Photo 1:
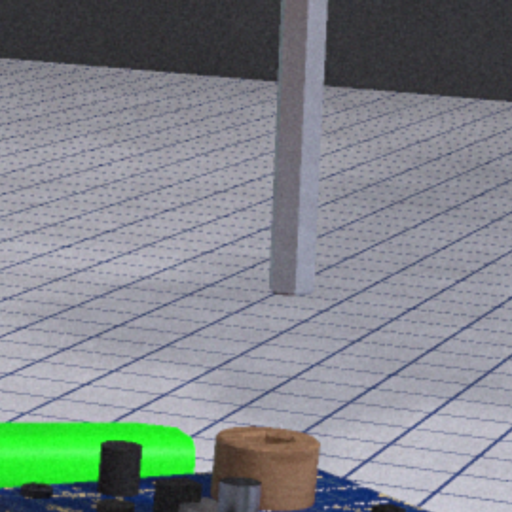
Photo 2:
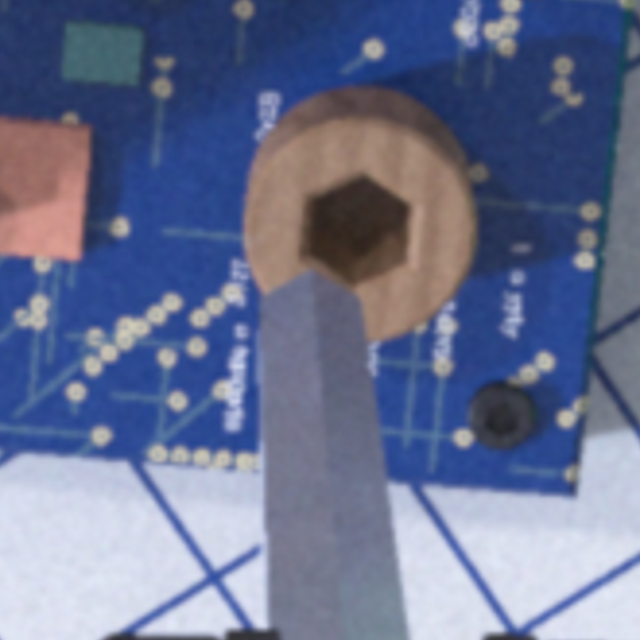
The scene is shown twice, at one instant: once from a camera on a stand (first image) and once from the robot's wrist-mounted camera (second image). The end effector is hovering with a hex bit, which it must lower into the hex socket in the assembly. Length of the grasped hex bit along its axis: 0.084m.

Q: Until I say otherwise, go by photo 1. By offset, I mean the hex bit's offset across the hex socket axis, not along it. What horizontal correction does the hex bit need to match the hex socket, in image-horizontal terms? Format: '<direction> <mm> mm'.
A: left 1 mm

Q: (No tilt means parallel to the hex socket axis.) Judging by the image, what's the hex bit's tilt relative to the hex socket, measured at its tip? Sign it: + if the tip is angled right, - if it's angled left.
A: 3°

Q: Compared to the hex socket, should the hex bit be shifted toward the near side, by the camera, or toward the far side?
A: Toward the far side, 3 mm.

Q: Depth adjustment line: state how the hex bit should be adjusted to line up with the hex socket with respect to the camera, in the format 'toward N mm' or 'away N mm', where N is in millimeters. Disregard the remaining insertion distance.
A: away 3 mm
